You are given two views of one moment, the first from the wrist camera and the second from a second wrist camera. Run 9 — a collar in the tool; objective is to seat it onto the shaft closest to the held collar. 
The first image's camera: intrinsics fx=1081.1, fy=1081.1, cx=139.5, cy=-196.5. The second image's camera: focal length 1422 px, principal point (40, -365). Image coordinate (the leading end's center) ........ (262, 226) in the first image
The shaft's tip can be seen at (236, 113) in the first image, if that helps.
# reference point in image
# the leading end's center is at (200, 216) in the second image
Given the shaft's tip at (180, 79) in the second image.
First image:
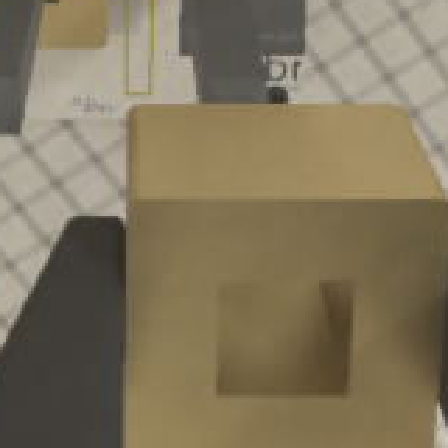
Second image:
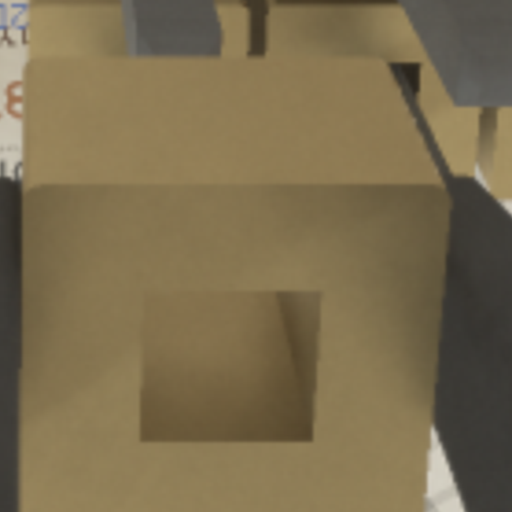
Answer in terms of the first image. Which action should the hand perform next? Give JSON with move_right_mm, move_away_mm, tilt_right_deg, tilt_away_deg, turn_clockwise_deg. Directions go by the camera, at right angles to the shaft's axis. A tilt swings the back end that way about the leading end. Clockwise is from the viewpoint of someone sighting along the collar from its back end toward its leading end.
{"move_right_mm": -0.6, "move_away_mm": -0.9, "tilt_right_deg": 0, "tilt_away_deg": 0, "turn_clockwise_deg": 0}
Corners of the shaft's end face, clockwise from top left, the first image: (217, 95), (256, 95), (254, 130), (216, 130)
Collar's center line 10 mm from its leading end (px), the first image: (273, 284)
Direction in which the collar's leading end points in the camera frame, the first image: [-0.01, -0.24, 0.97]
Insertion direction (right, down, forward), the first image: [-0.01, -0.24, 0.97]
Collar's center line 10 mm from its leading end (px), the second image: (215, 294)
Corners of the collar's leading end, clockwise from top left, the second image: (22, 54), (390, 54), (368, 367), (21, 368)
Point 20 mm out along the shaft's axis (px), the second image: (203, 197)
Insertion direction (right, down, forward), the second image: [-0.01, -0.23, 0.97]
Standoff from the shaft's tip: 24 mm
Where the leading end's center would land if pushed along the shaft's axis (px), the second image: (173, 72)
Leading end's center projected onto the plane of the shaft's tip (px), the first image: (241, 118)
